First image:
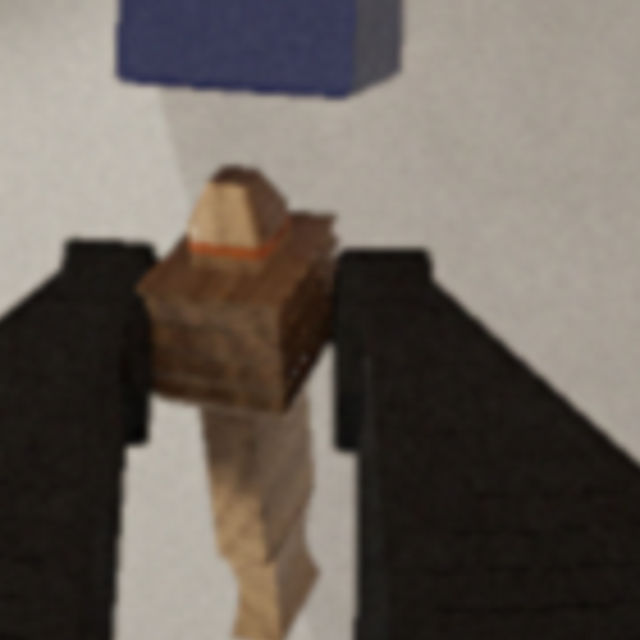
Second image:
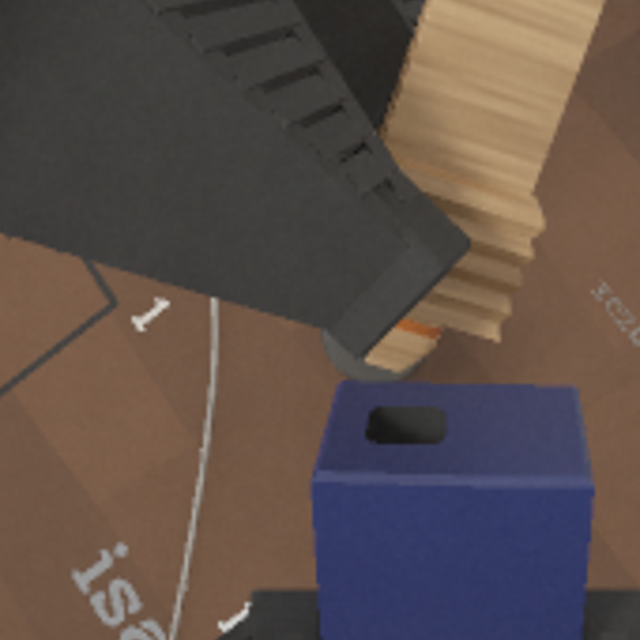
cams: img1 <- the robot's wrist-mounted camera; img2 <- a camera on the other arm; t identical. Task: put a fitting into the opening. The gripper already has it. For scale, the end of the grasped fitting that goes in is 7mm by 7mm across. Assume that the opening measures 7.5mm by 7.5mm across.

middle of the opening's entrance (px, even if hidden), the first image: (255, 86)
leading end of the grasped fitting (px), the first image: (234, 175)
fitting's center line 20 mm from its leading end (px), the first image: (253, 373)
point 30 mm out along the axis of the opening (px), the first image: (238, 429)
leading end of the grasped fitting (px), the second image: (384, 359)
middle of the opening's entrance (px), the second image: (406, 424)
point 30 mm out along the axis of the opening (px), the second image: (404, 112)
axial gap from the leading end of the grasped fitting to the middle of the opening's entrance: 7.3 mm
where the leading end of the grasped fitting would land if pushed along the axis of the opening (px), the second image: (385, 428)
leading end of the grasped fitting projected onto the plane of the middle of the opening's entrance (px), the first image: (238, 87)
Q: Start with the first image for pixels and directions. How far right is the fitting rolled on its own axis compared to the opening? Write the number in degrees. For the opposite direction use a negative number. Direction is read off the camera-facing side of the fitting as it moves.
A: -6
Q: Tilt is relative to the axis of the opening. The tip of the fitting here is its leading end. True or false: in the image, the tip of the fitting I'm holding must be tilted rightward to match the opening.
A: True
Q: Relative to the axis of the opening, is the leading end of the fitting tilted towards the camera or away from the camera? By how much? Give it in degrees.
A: 18° towards
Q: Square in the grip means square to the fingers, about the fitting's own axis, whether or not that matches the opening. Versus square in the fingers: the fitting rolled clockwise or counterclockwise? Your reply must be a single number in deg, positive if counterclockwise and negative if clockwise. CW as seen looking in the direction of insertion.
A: 20
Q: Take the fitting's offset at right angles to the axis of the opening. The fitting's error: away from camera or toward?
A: Toward the camera.
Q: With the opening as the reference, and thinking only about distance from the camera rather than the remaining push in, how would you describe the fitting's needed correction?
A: Further from the camera
